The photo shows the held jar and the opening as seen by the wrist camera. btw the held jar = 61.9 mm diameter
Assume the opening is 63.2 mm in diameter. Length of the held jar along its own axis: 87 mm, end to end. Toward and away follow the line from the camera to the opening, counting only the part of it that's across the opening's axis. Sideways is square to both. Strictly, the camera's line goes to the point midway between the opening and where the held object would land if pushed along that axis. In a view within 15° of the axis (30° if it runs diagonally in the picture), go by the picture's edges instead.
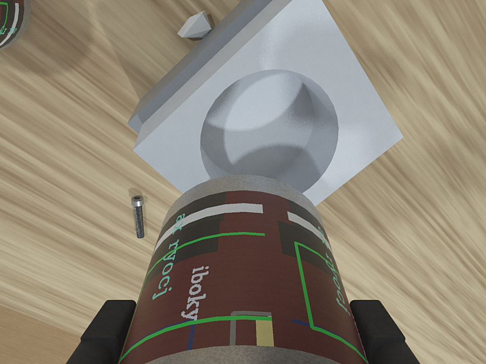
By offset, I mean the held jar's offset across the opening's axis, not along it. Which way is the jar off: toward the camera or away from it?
Away from the camera, 18 mm.
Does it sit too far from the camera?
Yes.
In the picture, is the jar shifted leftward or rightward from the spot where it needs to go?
It's shifted leftward.
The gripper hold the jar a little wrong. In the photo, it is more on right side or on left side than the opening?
Left side
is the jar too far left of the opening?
yes
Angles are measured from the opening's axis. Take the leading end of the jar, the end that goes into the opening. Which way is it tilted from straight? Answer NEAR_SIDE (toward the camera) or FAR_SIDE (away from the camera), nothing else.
NEAR_SIDE
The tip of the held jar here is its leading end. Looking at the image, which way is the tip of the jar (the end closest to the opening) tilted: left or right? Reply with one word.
right
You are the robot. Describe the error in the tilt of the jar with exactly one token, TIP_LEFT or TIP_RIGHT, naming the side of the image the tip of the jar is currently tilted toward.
TIP_RIGHT
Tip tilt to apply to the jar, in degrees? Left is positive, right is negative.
+12°
